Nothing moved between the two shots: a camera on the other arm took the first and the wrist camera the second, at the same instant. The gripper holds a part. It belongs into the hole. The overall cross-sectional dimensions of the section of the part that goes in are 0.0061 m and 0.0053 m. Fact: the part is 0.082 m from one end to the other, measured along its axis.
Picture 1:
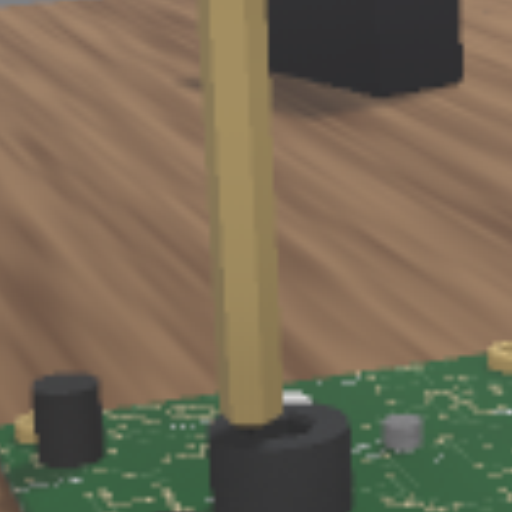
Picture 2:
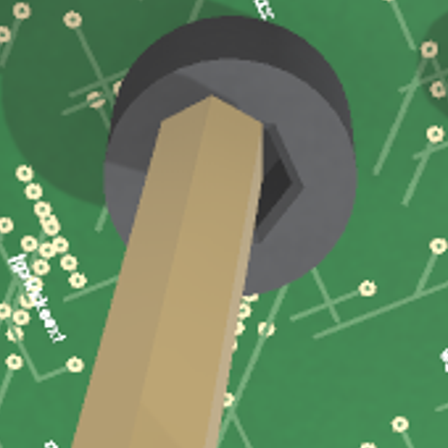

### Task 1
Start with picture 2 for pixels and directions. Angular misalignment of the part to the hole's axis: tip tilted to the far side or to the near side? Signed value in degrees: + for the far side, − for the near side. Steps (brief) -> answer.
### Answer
If it were straight, the part would be seen about 19° from end-on
It's seen about 21° from end-on
Its back end leans 21 - 19 = 2° to the far side, so its tip points to the near side
So: -2
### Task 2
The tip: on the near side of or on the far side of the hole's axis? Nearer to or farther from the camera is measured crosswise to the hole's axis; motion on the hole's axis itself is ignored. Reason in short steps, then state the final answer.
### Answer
Picture 2: tip at [212, 147], hole at [230, 180]
Picture 1: tip at [251, 415], hole at [278, 425]
Let g be the gap along the axis, d the offset away from picture 2's camera, and s the offset to the right in picture 2
s ≈ -1.0 mm
In picture 2 it looks -1.7 mm out along the axis: 0.33 g + 0.94 d + 0.01 s = -1.7
In picture 1 it looks 1.0 mm out along the axis: 0.94 g - 0.06 d + 0.33 s = 1.0
Solving: g = 1.3 mm, d = -2.2 mm
So: near side
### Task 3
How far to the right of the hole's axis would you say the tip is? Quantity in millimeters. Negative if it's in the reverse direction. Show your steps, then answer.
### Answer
Tip at [212, 147], hole at [230, 180]
Gap along the axis ≈ 1.3 mm
Pushed straight in, it lands at [213, 139]
Its miss has a component of 18.4 px left
Scale that way ≈ 18.63 px/mm
Offset = 18.4 / 18.63 = 1.0 mm
So: -1.0
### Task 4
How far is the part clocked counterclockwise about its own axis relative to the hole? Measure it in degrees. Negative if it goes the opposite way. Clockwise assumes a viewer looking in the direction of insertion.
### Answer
-24
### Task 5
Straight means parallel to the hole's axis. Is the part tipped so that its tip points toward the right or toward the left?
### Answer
Its tip points toward the right.
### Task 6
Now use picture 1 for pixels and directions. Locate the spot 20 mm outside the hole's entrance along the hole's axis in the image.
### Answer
[264, 221]
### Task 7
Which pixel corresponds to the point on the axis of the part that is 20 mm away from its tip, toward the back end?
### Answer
[241, 214]
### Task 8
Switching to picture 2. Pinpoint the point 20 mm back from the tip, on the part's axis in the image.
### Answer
[179, 295]
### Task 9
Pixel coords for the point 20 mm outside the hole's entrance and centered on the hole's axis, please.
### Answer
[226, 320]
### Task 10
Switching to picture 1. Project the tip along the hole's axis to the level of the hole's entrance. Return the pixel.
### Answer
[252, 428]
